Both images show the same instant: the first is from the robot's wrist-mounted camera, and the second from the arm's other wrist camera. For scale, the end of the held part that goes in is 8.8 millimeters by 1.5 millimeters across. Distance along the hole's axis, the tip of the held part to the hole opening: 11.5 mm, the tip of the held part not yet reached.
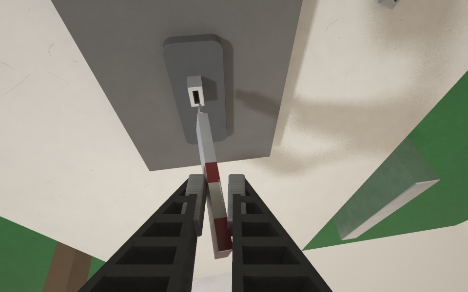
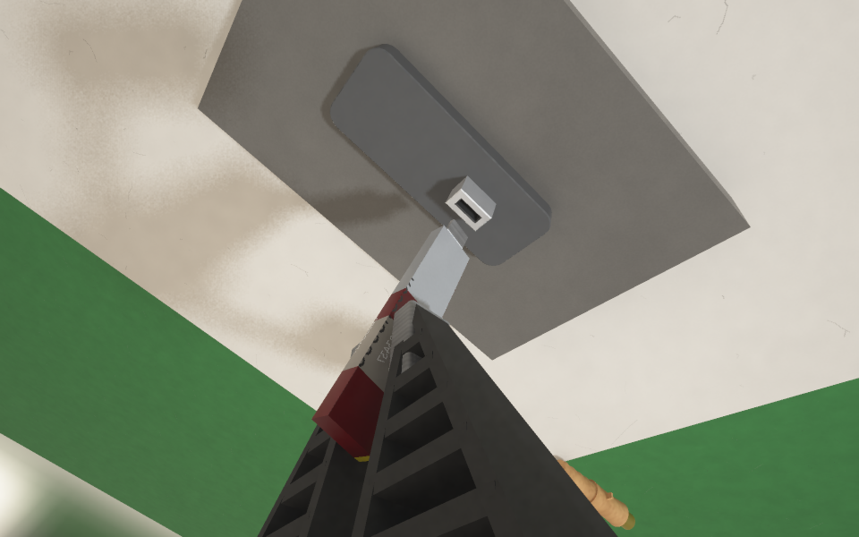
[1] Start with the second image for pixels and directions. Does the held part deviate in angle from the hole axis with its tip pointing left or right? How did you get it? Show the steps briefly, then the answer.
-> Tip at [459, 228]
50 mm back along its center line: [407, 323]
If it were straight, that would be at [419, 323]
The difference has a component of 10.9 px left
At about 3.72 px/mm, that's 10.9 / 3.72 = 2.9 mm
Its back end leans asin(2.9 / 50) = 3° that way, so its tip points right
Answer: Right
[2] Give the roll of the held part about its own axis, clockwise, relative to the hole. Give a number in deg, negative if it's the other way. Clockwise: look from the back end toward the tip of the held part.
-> 10
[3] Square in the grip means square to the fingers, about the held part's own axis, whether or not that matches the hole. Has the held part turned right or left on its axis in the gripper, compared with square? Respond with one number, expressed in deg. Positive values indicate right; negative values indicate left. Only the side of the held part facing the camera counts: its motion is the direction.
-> 10
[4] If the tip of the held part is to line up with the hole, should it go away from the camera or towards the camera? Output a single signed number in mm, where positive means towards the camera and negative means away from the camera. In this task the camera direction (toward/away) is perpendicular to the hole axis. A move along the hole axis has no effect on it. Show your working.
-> The second image: tip at [459, 228], hole at [468, 210]
The first image: tip at [199, 109], hole at [196, 97]
Let g be the gap along the axis, d the offset away from the second image's camera, and s the offset to the right in the second image
s ≈ -0.4 mm
In the second image it looks 7.0 mm out along the axis: 0.51 g + 0.86 d = 7.0
In the first image it looks 7.1 mm out along the axis: 0.64 g - 0.36 d - 0.67 s = 7.1
Solving: g = 11.4 mm, d = 1.4 mm
Answer: 1.4
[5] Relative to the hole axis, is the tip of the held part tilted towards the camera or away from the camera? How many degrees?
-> Towards, 2 deg
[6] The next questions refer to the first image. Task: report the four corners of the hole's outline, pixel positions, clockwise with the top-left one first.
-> [193, 91], [197, 91], [199, 103], [195, 103]
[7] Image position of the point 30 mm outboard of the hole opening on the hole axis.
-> [198, 131]
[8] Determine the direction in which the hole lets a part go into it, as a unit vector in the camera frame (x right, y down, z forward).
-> [-0.15, -0.79, 0.60]
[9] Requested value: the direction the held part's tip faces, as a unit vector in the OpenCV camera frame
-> [-0.20, -0.80, 0.56]
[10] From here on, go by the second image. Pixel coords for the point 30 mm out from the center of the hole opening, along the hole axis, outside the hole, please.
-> [449, 254]
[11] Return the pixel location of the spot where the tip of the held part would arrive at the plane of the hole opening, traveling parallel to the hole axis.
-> [466, 213]
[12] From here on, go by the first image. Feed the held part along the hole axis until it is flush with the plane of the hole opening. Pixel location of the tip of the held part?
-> [198, 96]
